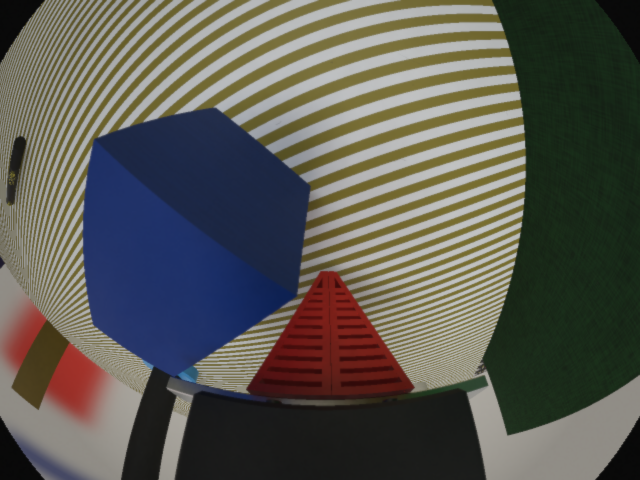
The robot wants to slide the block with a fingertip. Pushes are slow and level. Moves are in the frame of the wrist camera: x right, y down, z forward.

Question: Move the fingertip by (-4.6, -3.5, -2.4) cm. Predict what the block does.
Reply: It slides, and turns counterclockwise by about 35° (seen from above).
